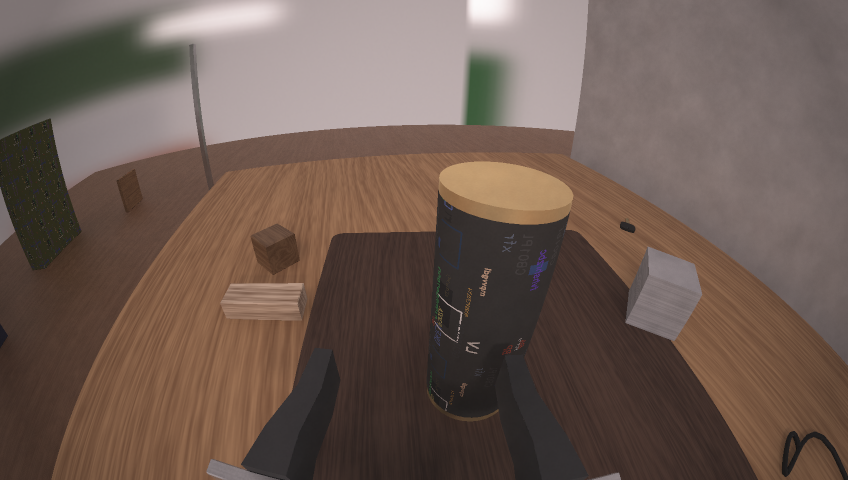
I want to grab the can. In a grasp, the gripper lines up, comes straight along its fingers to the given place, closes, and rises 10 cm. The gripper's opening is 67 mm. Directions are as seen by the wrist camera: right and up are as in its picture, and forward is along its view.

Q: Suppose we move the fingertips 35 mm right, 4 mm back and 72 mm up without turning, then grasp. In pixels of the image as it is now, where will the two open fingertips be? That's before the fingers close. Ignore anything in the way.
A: (422, 184) and (588, 195)

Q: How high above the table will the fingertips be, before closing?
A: 132 mm

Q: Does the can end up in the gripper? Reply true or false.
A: true

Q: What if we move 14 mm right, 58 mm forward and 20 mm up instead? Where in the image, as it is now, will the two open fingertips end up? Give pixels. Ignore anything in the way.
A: (386, 296) and (502, 299)

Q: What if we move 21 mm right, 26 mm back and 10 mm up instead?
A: (376, 370) and (575, 367)
